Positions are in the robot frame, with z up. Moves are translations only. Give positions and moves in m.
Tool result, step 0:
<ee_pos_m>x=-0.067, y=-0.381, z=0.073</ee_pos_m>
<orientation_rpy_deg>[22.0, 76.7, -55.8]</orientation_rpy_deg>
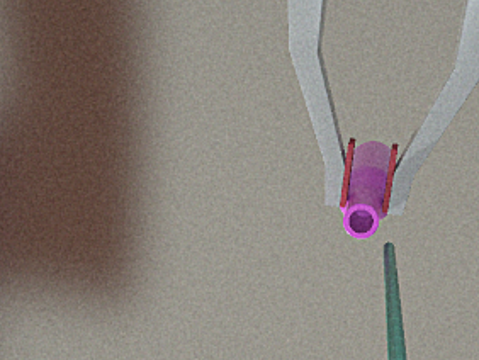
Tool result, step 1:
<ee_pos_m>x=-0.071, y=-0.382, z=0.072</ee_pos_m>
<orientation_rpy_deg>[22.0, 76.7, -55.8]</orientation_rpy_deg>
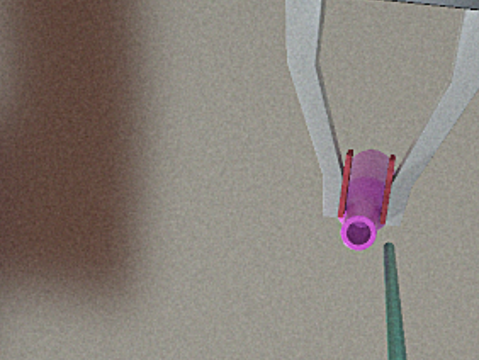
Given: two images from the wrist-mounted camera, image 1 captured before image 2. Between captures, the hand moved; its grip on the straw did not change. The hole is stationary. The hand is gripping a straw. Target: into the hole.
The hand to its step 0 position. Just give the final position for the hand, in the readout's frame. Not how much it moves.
x=-0.067, y=-0.381, z=0.073
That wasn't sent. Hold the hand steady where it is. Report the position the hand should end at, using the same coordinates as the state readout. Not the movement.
x=-0.071, y=-0.382, z=0.072
